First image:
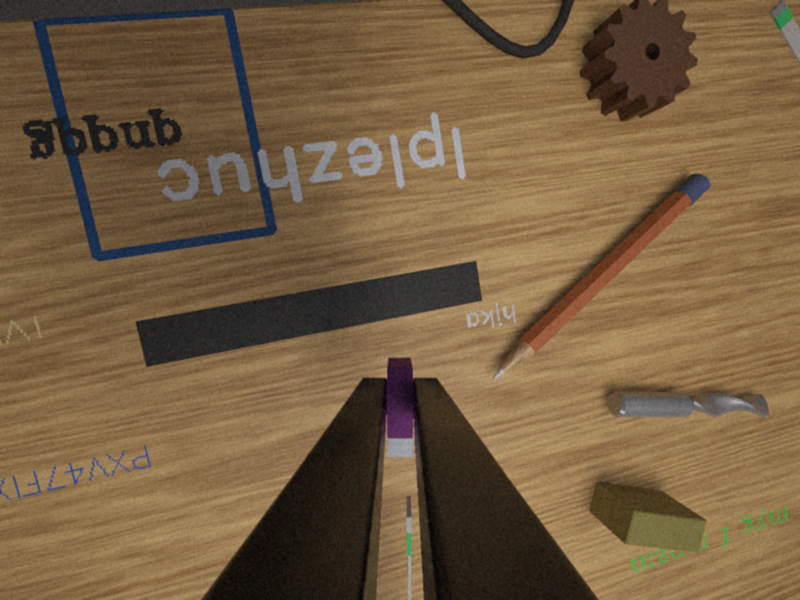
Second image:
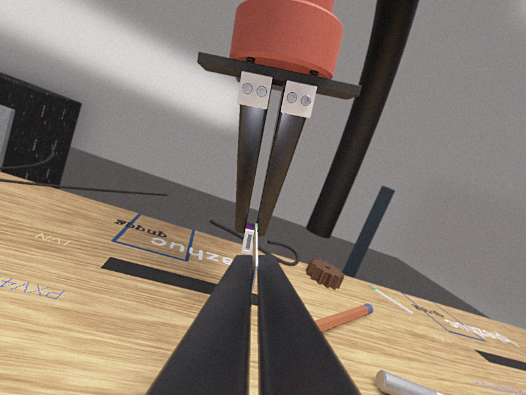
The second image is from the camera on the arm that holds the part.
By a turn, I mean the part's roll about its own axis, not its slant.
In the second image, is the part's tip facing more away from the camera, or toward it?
away
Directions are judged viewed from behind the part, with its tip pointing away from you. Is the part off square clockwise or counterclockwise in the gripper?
clockwise
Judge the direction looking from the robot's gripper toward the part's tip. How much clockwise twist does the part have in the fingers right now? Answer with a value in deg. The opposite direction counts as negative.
9
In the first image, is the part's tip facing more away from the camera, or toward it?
toward
